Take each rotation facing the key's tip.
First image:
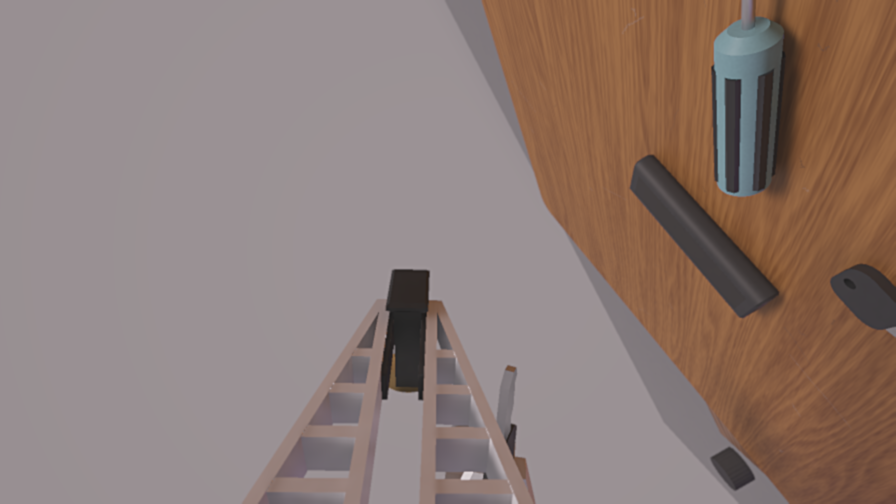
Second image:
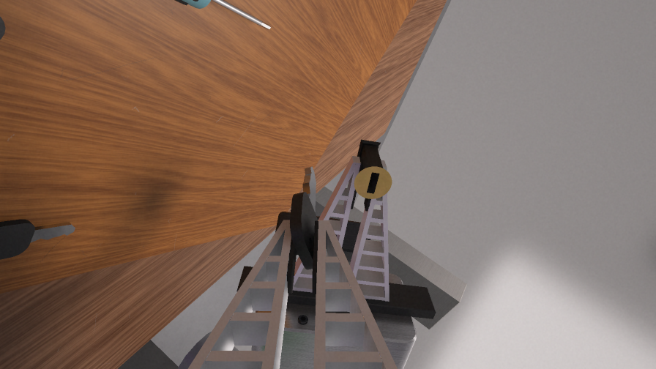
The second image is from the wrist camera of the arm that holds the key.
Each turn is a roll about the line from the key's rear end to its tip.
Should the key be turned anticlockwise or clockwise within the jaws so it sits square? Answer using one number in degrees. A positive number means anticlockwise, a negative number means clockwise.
+15
